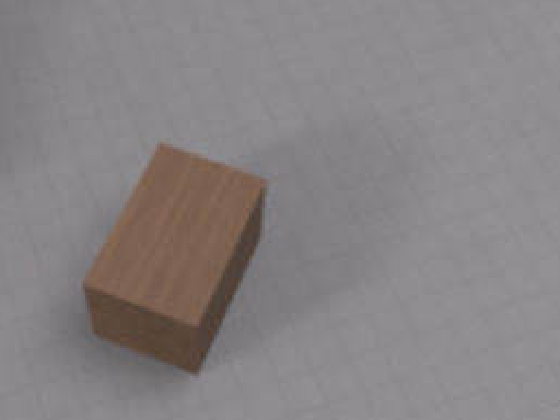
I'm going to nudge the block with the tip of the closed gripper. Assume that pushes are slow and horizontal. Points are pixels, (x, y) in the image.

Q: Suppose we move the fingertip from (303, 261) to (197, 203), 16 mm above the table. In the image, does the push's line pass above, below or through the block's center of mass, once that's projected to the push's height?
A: Above it

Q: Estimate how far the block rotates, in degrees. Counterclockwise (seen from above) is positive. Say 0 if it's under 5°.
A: 43
